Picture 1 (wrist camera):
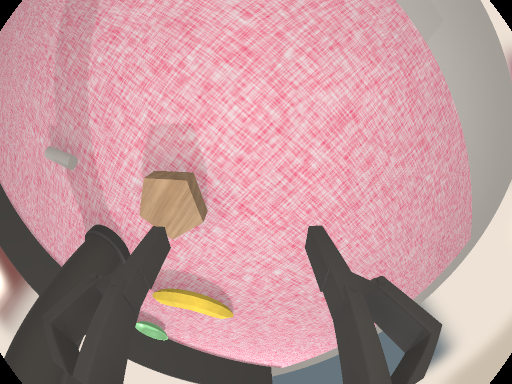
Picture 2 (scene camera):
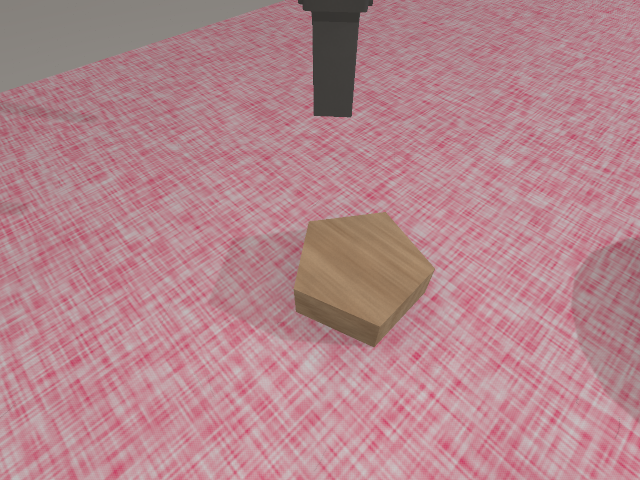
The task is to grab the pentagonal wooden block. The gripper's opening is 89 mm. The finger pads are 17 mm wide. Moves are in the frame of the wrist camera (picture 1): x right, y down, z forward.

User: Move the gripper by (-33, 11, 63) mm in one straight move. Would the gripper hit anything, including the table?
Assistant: No.

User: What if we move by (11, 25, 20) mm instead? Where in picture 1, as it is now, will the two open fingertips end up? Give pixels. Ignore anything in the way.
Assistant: (195, 264) and (312, 262)

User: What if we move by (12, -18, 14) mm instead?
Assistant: (190, 209) and (317, 207)

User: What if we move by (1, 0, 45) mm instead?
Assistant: (191, 226) and (294, 225)

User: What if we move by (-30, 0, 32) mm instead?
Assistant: (153, 226) and (257, 228)
